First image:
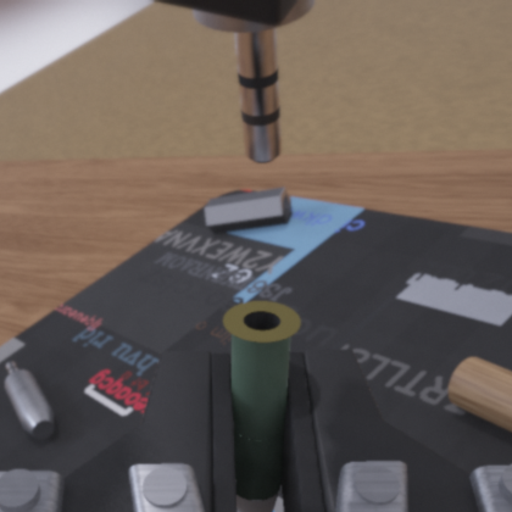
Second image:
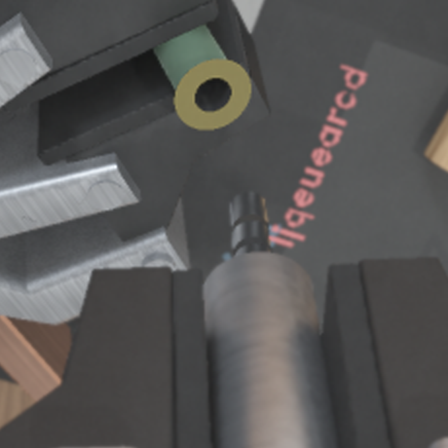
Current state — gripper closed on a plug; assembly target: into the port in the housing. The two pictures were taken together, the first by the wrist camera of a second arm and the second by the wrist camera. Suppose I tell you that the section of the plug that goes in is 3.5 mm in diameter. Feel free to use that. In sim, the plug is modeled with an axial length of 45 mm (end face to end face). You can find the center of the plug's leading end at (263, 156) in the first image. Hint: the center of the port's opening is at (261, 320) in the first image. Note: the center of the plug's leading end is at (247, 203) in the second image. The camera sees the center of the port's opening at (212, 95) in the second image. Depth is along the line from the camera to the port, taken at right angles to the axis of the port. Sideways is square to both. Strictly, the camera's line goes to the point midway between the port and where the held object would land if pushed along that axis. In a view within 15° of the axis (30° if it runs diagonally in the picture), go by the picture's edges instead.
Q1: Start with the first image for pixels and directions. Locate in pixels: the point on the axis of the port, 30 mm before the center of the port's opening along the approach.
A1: (273, 36)

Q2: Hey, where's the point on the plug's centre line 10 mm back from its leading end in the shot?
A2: (256, 53)

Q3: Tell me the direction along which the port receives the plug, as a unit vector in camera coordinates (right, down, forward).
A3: [0.01, 0.81, 0.58]

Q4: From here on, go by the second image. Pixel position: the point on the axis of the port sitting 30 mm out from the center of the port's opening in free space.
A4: (307, 256)

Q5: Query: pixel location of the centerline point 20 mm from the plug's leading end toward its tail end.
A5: (262, 342)

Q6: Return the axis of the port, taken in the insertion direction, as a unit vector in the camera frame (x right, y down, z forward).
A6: [-0.25, -0.62, 0.75]

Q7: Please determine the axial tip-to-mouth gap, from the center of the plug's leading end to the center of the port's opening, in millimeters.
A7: 20.0

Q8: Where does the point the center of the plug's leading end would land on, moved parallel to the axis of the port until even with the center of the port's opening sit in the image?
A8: (191, 101)

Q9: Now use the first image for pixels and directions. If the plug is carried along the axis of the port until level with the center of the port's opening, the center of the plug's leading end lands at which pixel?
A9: (257, 332)

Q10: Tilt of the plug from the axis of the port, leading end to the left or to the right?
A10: Right

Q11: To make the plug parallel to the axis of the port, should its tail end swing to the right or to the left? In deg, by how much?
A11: 5° right

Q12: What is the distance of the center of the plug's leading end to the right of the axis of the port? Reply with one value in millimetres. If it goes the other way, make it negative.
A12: -0.5

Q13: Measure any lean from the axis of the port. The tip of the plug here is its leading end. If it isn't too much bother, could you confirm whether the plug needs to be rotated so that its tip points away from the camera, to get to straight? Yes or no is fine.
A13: No

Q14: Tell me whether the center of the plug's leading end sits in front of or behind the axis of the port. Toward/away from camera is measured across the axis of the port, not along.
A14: In front

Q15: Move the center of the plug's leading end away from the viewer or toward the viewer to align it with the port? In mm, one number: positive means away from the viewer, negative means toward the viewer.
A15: 2.5
